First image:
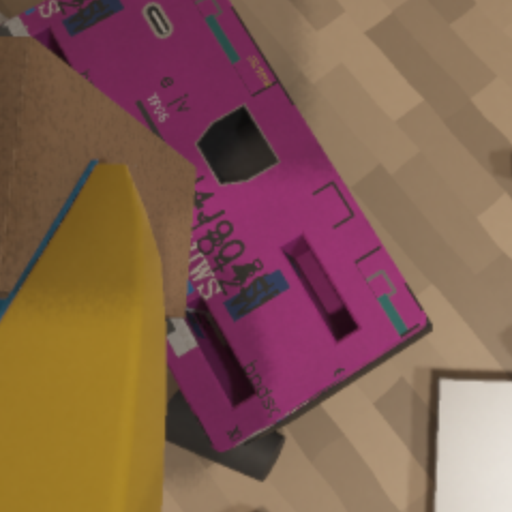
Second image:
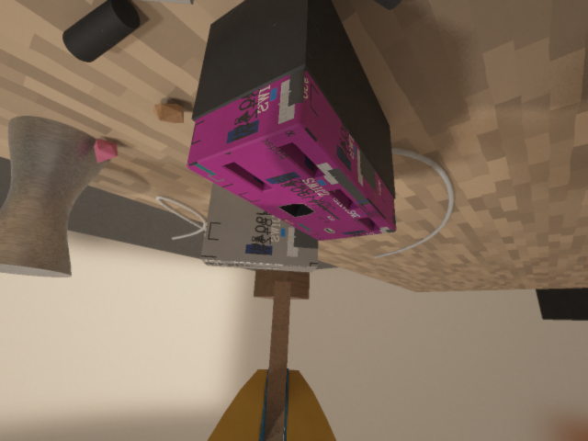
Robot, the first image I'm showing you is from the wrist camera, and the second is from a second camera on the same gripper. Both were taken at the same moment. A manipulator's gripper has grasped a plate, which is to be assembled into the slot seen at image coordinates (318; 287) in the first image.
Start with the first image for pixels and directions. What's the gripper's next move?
Twist the plate 33° counterclockwise, as seen from its rear end. Move the plate 16.9 mm right and 3.4 mm down in the image. Then slide it straight in.
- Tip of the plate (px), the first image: (174, 240)
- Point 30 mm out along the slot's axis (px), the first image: (292, 271)
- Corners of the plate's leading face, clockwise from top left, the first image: (164, 167), (196, 167), (185, 317), (151, 317)
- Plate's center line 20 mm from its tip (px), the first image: (119, 216)
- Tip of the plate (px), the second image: (283, 286)
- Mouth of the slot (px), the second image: (249, 178)
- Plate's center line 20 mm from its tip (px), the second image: (280, 342)
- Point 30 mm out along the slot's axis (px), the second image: (242, 247)
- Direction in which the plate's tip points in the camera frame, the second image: [0.05, -0.94, 0.34]
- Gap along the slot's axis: 43.8 mm
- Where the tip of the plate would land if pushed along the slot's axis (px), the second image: (289, 184)
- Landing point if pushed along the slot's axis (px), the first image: (245, 272)
